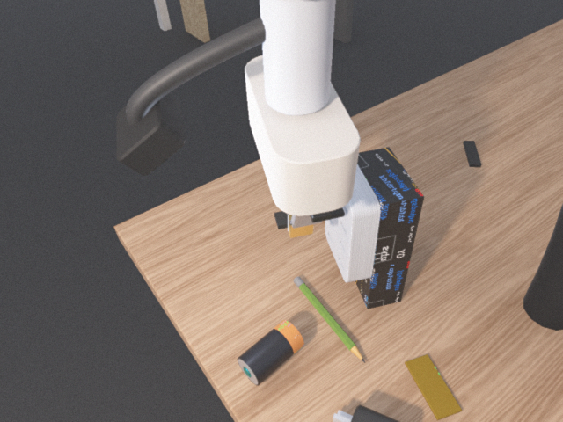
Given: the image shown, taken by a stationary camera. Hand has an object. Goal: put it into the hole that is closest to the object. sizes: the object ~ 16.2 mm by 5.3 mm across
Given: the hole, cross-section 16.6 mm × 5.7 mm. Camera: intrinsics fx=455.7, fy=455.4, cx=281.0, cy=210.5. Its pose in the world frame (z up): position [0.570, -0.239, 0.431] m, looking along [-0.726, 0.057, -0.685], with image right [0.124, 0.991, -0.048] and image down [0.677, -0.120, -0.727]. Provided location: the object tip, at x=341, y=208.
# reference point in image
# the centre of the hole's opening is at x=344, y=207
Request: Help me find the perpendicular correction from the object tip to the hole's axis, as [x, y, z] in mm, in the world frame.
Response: [-1.3, -0.1, -1.4]

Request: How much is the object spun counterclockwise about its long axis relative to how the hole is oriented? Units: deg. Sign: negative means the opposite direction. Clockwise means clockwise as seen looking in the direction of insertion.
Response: -5

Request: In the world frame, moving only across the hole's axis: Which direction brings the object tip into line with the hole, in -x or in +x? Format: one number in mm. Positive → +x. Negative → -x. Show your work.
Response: Move down in the image ≈ 0.1 mm, along [0.70, 0.07, -0.71]
Move away from the camera ≈ 1.9 mm, along [-0.70, -0.07, -0.71]
x: 0.1 × 0.7 + 1.9 × -0.7 = -1.3 mm
So: -1.3

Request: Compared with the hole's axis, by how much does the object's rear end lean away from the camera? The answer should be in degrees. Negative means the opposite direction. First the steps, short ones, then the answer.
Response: If it were straight, the object would be seen about 75° from end-on
It's seen about 75° from end-on
Its rear end leans 75 - 75 = 0°
So: 0

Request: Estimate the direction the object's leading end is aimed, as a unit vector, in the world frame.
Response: [-0.10, 0.99, 0.00]

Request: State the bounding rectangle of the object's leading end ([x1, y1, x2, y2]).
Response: [338, 200, 344, 216]

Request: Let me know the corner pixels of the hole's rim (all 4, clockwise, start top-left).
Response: x=342, y=199, x=347, y=211, x=347, y=216, x=341, y=204

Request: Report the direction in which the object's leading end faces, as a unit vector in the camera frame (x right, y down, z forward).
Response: [0.97, -0.19, 0.13]

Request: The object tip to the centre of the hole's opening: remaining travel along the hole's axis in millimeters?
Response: 3.3 mm

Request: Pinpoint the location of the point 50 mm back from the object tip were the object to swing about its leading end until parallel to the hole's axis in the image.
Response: x=288, y=218

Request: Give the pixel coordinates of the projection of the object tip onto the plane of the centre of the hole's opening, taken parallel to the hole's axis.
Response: x=345, y=207
